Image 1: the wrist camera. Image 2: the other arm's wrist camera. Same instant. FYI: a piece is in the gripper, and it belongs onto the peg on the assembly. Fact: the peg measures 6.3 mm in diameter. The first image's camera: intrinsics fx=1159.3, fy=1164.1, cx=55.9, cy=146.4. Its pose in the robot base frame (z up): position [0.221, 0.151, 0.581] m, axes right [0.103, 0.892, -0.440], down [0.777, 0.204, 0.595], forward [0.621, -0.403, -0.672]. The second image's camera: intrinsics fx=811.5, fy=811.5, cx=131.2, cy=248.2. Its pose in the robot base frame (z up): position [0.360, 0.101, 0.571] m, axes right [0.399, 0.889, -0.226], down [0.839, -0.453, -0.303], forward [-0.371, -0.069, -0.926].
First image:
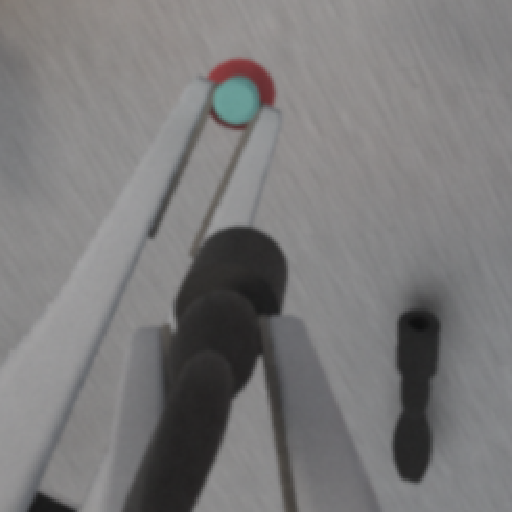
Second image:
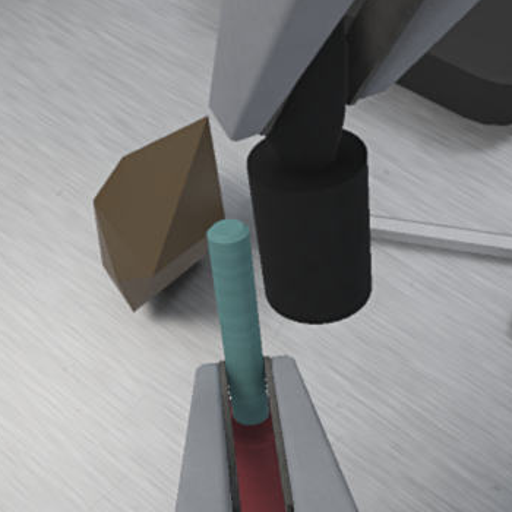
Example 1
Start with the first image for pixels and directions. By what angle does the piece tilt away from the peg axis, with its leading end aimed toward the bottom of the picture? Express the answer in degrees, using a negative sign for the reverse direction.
-6
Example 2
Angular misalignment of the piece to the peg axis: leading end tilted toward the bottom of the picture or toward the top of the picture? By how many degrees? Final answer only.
6 deg up
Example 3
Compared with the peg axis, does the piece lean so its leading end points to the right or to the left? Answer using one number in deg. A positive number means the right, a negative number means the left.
+5
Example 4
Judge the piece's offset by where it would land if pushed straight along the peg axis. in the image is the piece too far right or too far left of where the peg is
too far right
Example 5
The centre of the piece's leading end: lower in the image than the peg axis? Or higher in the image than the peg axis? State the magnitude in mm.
23.2 mm lower
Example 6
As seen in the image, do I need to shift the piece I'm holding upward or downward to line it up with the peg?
upward
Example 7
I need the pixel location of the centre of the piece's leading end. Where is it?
x=241, y=270
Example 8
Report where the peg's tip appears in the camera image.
x=236, y=101
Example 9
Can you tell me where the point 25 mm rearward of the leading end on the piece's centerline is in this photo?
x=221, y=328
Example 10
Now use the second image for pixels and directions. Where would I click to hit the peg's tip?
x=227, y=227
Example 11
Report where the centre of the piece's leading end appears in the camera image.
x=317, y=288
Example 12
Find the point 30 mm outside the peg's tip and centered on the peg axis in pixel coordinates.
x=202, y=29
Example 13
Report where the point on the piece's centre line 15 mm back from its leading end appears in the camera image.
x=308, y=191
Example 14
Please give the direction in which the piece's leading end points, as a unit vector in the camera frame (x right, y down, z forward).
[0.21, 0.76, 0.62]
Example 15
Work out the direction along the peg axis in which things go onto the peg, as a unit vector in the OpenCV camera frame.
[0.17, 0.84, 0.52]
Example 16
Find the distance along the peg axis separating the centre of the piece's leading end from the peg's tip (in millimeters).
2.2
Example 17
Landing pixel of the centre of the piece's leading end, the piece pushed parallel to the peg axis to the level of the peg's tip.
x=318, y=303
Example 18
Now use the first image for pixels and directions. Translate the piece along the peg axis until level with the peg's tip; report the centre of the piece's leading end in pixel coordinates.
x=241, y=268
